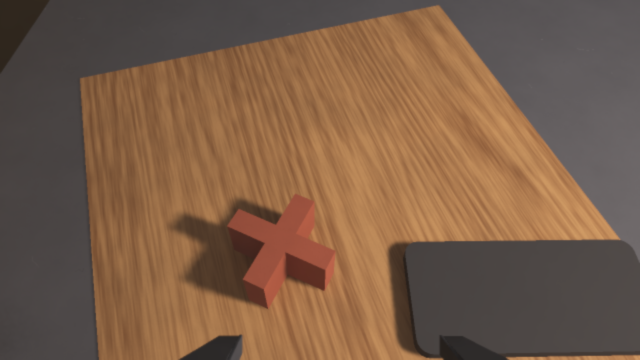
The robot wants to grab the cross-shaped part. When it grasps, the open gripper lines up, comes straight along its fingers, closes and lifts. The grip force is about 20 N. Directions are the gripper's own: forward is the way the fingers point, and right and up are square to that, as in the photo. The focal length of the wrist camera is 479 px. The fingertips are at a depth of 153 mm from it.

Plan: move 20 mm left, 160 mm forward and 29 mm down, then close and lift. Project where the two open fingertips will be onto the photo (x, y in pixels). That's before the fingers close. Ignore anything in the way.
[249, 303] and [345, 303]

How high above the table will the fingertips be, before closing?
5 mm

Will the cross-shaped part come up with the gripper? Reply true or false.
false
